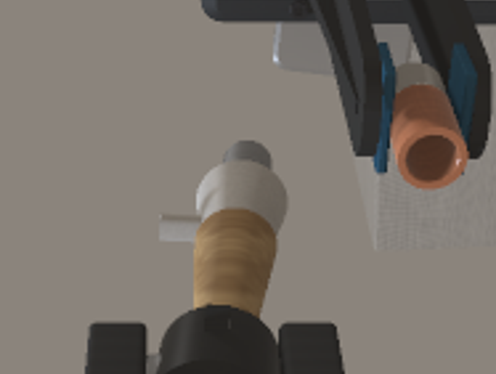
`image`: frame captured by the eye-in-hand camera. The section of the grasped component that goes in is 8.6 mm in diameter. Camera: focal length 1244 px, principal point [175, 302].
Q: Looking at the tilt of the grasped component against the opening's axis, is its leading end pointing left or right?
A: Right
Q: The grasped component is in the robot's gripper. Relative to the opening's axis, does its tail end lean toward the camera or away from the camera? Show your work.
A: If it were straight, the grasped component would be seen about 27° from end-on
It's seen about 23° from end-on
Its tail end leans 27 - 23 = 4° toward the camera, so its leading end points away from the camera
=> Toward
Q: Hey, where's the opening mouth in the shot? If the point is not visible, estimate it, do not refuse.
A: [432, 158]
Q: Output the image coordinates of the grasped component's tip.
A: [247, 161]
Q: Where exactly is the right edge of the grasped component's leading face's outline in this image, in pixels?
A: [270, 158]
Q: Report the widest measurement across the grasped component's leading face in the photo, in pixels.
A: 46 px
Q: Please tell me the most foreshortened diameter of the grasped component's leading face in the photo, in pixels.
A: 43 px
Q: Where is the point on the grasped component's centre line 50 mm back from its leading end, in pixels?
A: [228, 297]
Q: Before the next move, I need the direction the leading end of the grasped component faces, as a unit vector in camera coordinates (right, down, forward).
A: [0.11, -0.48, 0.87]
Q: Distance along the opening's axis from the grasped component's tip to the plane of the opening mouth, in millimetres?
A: 0.6 mm
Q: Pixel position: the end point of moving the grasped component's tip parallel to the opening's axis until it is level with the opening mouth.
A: [247, 160]
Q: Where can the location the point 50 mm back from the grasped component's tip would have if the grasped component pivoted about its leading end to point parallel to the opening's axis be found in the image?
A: [254, 320]
